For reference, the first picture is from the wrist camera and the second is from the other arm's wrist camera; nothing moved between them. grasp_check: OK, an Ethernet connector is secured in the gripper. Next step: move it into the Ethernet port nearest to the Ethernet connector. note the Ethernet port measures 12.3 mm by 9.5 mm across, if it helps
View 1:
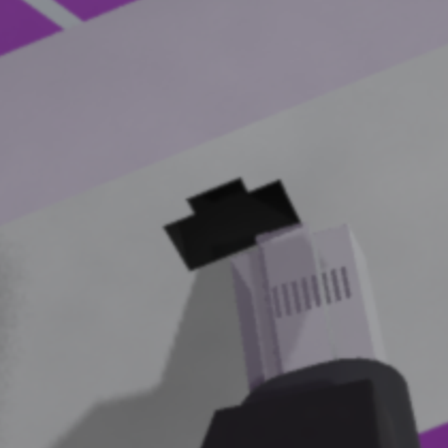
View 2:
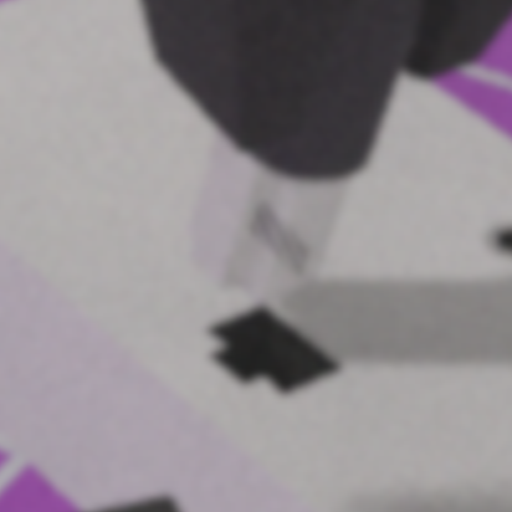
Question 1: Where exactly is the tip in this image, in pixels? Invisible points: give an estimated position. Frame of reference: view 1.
(298, 256)

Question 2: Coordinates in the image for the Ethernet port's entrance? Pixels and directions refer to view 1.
(233, 226)

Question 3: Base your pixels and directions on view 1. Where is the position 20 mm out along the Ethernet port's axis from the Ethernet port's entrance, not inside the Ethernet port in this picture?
(275, 381)

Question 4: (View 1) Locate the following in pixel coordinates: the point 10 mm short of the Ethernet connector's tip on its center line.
(314, 347)

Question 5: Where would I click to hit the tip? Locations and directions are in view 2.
(247, 264)

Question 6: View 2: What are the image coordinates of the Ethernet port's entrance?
(273, 348)

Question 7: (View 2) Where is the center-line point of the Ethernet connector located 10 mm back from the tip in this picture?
(275, 179)

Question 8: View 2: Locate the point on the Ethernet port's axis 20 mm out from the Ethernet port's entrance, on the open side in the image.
(287, 174)

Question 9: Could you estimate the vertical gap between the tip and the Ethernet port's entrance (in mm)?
6.6 mm

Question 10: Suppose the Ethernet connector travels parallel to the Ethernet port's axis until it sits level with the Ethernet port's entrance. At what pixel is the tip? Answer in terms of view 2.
(243, 319)

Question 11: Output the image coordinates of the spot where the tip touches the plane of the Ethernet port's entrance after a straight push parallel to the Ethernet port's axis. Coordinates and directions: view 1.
(283, 209)

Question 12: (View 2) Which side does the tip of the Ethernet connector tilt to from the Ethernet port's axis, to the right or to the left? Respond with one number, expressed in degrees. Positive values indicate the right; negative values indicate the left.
-11.9

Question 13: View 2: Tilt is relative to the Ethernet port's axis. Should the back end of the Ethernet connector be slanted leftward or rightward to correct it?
It should be slanted leftward.

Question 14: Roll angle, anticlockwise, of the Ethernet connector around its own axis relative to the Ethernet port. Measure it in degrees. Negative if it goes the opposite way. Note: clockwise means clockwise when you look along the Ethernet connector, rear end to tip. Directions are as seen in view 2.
0.0

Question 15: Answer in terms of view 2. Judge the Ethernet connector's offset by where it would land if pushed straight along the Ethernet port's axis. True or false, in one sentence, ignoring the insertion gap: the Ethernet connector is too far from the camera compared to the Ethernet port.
True, it is too far from the camera.

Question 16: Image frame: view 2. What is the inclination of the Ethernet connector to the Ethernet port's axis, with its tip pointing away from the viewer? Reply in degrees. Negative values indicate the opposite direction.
-1.0

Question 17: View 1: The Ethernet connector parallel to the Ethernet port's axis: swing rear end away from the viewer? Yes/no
no
